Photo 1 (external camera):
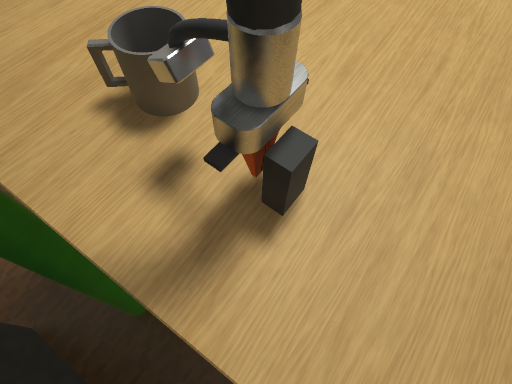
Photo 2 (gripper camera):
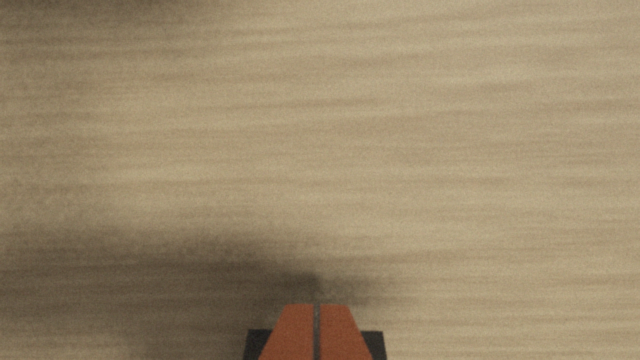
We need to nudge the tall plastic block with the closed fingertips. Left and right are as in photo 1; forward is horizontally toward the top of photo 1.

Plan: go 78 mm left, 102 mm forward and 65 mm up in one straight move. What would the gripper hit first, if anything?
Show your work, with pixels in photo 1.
Path of the gripper's tip: (258, 171) to (187, 59)
Height above the table: 15 mm to 79 mm
Nothing is in the way.
Answer: Nothing
